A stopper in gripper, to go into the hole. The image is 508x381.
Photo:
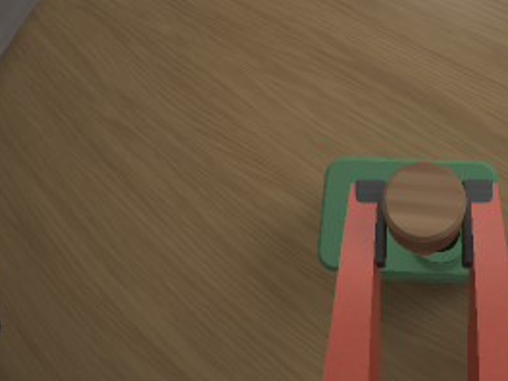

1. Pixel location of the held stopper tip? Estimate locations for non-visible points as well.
(423, 239)

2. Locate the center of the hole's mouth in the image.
(440, 233)

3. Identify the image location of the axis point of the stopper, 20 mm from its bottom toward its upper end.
(423, 223)

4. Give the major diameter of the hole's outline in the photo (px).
38

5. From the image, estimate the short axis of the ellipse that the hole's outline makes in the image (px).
37

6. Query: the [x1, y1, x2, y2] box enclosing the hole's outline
[421, 214, 459, 252]

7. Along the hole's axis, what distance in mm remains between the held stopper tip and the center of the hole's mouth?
Hard to tell when looking along the axis: about 29 to 48 mm. A look from the side would settle it.

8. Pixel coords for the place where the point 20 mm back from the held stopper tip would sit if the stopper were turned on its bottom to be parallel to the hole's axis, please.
(417, 229)

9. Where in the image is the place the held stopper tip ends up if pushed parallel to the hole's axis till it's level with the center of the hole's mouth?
(431, 250)

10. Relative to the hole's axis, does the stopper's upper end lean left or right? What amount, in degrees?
5 degrees right

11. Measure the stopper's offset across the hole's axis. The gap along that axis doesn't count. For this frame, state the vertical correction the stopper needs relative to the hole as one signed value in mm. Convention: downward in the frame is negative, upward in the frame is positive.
+6.5 mm

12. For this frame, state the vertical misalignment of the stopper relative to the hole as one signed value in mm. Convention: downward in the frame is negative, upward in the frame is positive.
-6.5 mm

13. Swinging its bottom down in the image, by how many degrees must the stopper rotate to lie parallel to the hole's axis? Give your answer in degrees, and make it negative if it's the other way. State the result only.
-5

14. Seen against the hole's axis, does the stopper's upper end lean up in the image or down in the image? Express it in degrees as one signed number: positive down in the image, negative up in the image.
-5
